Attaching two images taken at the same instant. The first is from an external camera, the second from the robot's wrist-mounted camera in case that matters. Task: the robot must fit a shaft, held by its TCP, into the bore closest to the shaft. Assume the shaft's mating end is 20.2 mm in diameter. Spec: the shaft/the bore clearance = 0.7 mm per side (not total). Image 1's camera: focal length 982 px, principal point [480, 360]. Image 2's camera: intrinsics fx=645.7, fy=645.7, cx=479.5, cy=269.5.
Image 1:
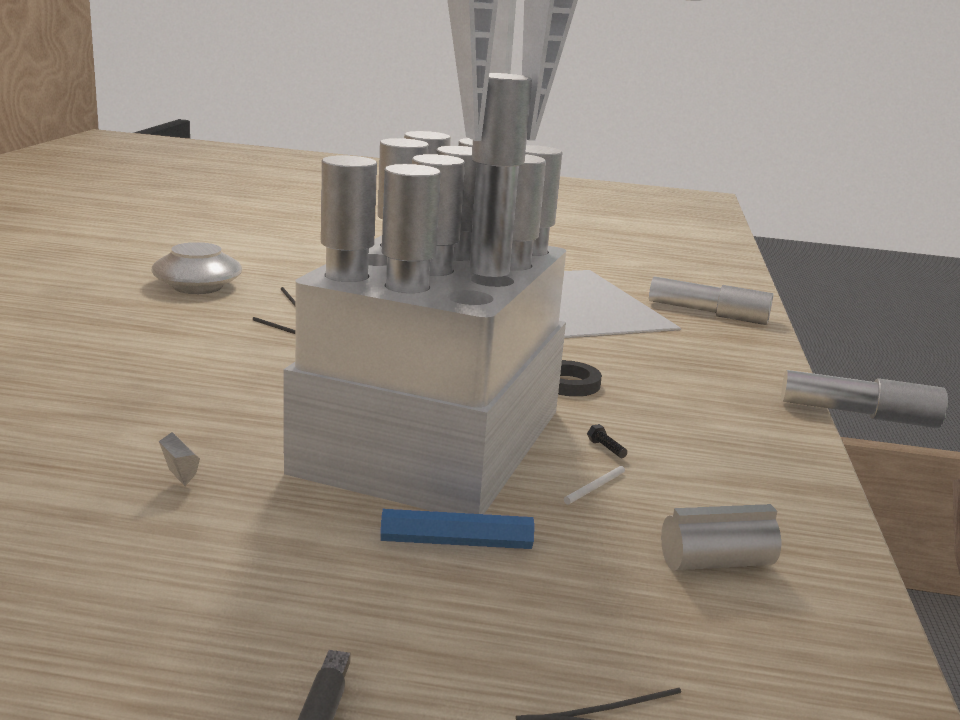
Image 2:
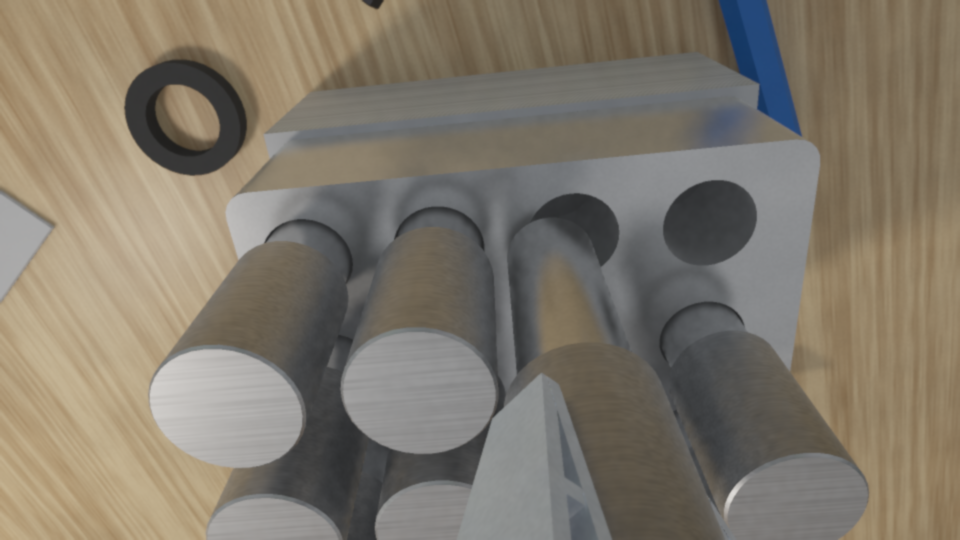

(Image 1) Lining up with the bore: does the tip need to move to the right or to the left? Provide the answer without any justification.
right
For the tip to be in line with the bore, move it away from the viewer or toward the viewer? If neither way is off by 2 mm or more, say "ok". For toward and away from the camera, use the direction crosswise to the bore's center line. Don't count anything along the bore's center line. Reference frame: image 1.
toward
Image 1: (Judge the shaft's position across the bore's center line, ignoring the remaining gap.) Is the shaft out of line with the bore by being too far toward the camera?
No
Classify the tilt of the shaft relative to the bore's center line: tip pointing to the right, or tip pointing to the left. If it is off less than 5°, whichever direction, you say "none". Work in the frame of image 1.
none
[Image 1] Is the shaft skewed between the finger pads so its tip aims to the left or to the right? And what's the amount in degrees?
0.0°
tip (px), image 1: [489, 270]
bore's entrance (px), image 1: [492, 280]
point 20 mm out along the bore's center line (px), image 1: [495, 240]
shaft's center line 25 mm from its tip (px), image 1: [493, 221]
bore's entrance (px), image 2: [573, 236]
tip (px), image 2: [550, 257]
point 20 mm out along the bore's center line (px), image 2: [585, 276]
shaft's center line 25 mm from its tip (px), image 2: [562, 313]
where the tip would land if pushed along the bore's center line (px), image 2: [549, 252]
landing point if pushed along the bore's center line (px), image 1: [489, 275]
